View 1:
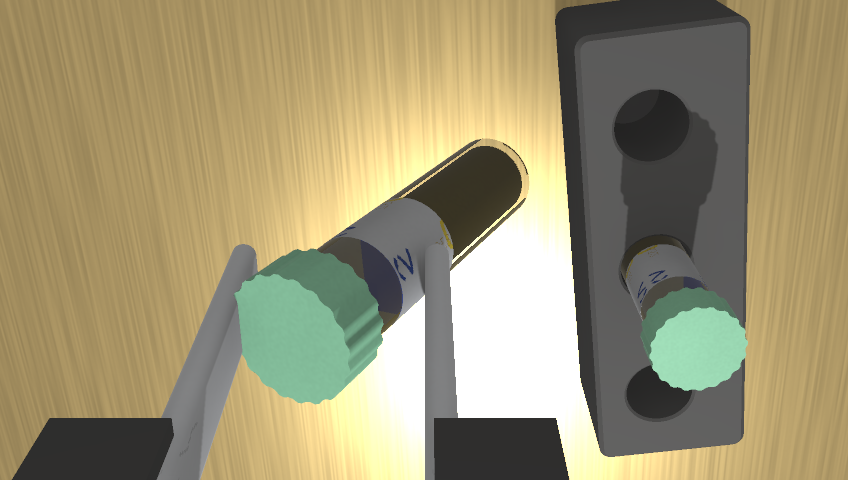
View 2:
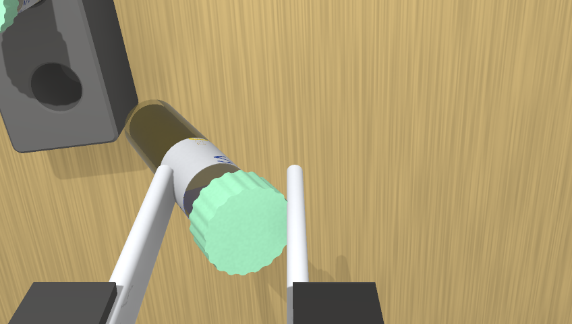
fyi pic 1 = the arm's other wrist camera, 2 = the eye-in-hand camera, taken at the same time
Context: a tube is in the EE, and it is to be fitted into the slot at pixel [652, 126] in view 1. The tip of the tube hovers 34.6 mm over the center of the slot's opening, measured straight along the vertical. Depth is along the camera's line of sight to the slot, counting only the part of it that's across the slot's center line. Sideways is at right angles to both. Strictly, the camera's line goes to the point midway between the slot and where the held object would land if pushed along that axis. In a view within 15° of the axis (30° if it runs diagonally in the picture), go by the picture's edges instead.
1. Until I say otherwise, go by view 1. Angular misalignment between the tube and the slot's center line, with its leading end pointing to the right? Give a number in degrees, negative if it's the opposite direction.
25.4
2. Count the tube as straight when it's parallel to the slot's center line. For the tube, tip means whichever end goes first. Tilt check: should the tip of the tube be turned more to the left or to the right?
left
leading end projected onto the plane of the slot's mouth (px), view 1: (483, 126)
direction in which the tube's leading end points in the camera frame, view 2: [-0.47, -0.37, 0.80]
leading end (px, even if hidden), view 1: (492, 176)
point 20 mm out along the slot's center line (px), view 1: (672, 153)
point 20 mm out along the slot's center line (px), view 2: (36, 108)
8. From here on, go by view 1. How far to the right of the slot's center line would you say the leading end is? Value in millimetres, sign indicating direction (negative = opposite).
-37
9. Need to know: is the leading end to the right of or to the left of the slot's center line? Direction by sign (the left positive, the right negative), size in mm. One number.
37
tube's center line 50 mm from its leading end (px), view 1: (369, 275)
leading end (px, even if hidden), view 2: (151, 125)
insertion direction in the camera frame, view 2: [0.00, -0.44, 0.90]
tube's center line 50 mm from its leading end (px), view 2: (211, 189)
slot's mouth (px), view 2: (55, 88)
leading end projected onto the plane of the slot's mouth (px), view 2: (169, 88)
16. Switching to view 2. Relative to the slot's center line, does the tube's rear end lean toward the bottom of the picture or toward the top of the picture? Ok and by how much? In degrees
up, 1.3°
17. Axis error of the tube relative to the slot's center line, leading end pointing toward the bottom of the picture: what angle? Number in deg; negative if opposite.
1.3
